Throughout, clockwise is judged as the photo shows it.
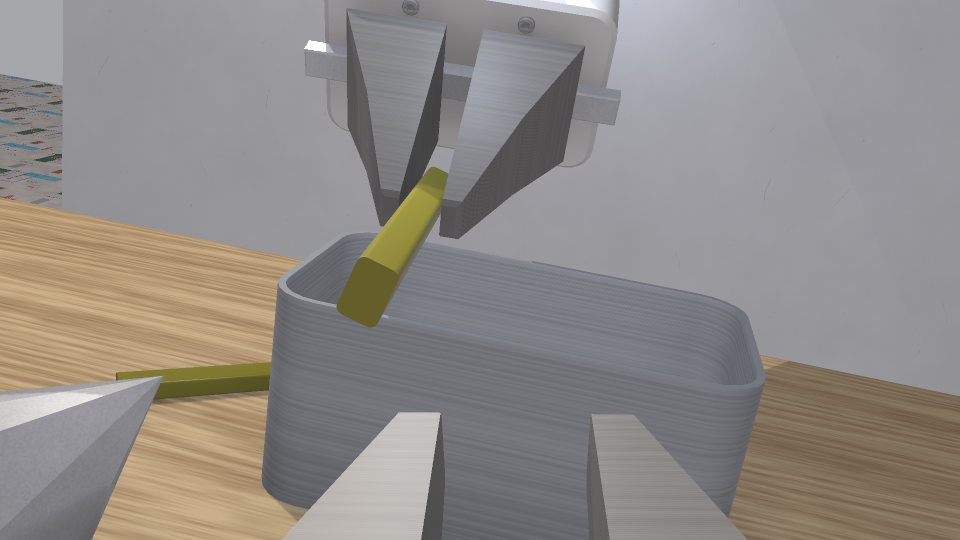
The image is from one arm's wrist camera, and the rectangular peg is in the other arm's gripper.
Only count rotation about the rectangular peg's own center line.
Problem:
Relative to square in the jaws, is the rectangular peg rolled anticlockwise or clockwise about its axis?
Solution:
clockwise
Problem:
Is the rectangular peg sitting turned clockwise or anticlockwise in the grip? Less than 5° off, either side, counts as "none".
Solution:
clockwise
